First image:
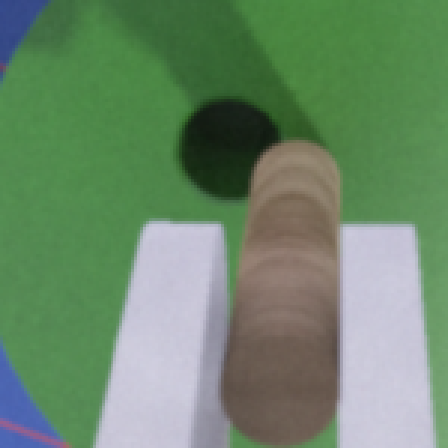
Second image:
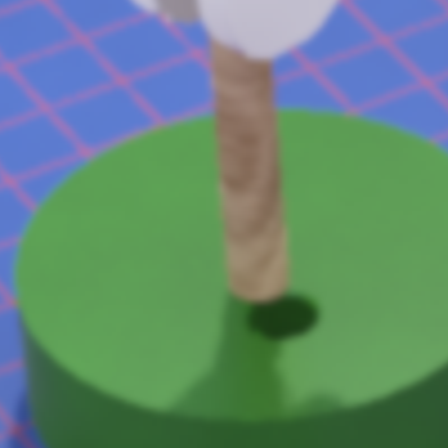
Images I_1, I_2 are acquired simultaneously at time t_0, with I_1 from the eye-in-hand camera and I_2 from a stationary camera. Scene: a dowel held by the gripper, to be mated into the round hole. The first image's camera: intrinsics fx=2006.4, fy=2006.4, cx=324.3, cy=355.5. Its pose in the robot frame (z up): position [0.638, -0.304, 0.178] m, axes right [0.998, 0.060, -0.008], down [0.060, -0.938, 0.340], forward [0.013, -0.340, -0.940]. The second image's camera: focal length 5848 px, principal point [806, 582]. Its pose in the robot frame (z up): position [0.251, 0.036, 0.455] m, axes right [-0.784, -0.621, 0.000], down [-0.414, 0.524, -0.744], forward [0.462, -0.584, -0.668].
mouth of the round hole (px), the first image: [230, 151]
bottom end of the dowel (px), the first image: [296, 184]
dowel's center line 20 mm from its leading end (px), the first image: [291, 255]
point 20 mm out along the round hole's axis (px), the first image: [215, 218]
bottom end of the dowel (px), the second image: [258, 280]
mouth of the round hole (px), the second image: [282, 314]
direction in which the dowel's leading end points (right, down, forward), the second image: [0.00, 0.74, 0.67]
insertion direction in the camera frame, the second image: [0.00, 0.74, 0.67]
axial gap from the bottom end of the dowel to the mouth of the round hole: 0.9 mm
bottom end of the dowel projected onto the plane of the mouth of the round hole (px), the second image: [259, 286]
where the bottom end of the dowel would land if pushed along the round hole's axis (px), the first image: [297, 181]
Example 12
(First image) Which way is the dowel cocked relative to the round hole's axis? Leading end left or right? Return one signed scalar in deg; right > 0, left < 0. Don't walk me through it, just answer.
0
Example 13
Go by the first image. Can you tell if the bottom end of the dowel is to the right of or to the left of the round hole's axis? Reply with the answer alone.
right
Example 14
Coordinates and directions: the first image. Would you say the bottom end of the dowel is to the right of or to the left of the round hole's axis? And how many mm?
5.5 mm right
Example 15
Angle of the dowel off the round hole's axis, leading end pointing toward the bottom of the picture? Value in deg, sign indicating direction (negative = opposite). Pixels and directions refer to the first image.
0
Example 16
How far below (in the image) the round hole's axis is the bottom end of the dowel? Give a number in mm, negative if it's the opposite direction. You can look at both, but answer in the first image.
+2.5
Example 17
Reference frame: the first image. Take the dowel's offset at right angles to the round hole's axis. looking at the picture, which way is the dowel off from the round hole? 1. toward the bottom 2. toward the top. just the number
1
